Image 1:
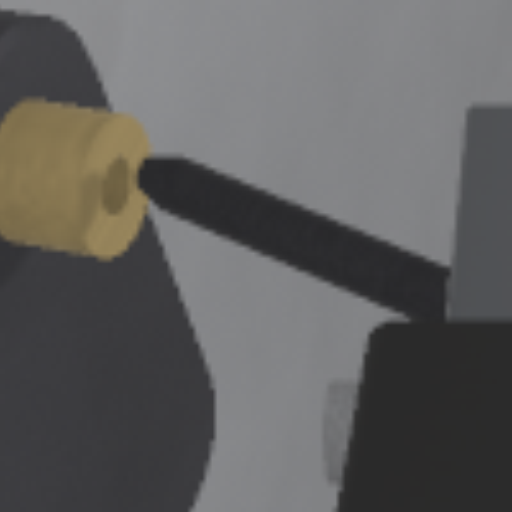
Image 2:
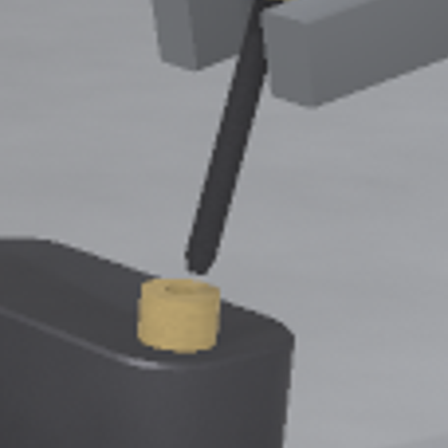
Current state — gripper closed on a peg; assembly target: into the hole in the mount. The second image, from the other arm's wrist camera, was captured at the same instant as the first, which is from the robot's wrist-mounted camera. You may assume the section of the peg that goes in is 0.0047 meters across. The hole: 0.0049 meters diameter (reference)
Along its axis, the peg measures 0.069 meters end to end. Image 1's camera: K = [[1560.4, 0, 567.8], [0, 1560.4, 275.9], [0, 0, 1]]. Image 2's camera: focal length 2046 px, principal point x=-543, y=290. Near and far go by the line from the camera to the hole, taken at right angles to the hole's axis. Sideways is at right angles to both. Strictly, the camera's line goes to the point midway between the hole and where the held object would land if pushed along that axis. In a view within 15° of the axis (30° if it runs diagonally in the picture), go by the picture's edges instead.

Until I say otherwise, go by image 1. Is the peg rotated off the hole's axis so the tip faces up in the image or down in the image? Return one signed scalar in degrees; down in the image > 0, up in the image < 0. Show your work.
Tip at x=148, y=173
20 mm back along its center line: x=352, y=260
If it were straight, that would be at x=381, y=212
The difference has a component of 51.2 px down in the image
At about 12.88 px/mm, that's 51.2 / 12.88 = 4.0 mm
Its rear end leans asin(4.0 / 20) = 12° that way, so its tip points up in the image
So: -12

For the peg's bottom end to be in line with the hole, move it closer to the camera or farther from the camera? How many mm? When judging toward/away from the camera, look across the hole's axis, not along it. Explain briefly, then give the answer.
Image 1: tip at x=148, y=173, hole at x=116, y=186
Image 2: tip at x=195, y=272, hole at x=180, y=289
Let g be the gap along the axis, d the offset away from image 1's camera, and s the offset downward in image 1
s ≈ -1.5 mm
In image 1 it looks 2.2 mm out along the axis: 0.89 g + 0.46 d = 2.2
In image 2 it looks 2.0 mm across the axis (right is positive): -1.0 d + 0.06 s = 2.0
Solving: g = 3.6 mm, d = -2.1 mm
So: 2.1 mm farther

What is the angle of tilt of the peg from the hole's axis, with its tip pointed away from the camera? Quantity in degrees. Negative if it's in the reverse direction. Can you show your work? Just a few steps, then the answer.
If it were straight, the peg would be seen about 63° from end-on
It's seen about 55° from end-on
Its rear end leans 63 - 55 = 8° closer to the camera, so its tip points farther from the camera
So: 8

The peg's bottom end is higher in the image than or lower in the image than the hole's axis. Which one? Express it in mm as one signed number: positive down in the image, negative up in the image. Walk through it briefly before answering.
Tip at x=148, y=173, hole at x=116, y=186
Gap along the axis ≈ 3.6 mm
Pushed straight in, it lands at x=107, y=166
Its miss has a component of 18.6 px up in the image
Scale that way ≈ 12.18 px/mm
Offset = 18.6 / 12.18 = 1.5 mm
So: -1.5
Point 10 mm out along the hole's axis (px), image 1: x=228, y=206
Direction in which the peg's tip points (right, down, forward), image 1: [-0.87, -0.36, 0.33]
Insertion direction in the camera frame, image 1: [-0.97, -0.17, 0.19]
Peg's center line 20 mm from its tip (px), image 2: x=229, y=150
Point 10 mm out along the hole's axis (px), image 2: x=186, y=230
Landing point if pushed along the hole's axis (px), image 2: x=194, y=294

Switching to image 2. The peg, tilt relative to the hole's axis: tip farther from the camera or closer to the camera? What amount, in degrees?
11° closer

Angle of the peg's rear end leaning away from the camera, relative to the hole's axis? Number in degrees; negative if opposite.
11
